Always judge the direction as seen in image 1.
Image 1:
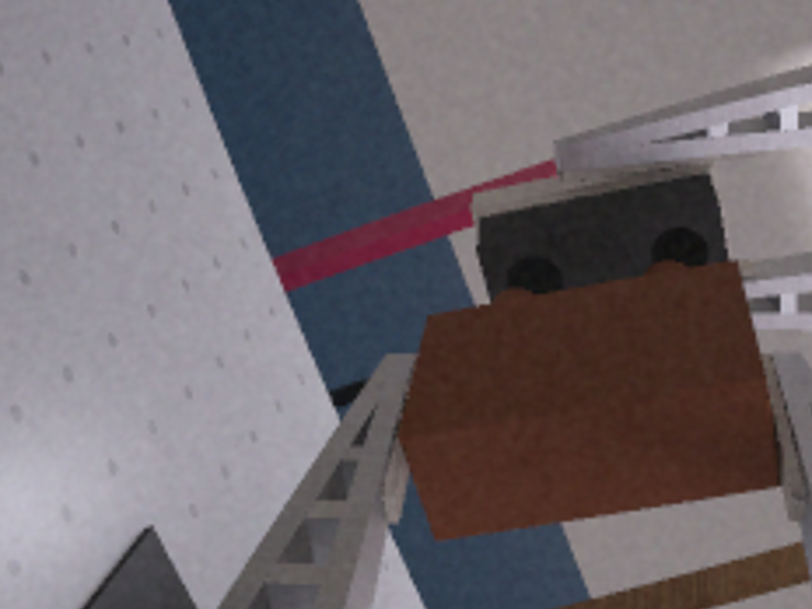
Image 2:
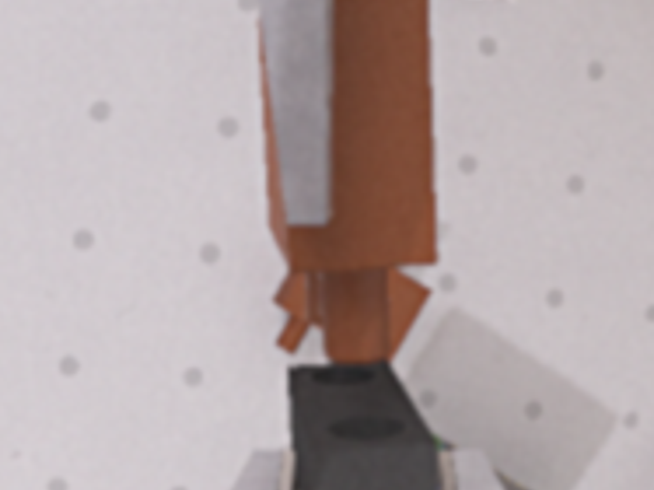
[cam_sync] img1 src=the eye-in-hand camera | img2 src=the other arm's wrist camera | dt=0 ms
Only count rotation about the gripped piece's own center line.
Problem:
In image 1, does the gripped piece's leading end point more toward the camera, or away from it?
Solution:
Away
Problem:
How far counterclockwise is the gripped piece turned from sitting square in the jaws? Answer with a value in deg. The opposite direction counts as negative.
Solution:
11
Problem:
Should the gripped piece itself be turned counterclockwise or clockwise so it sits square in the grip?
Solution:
Clockwise
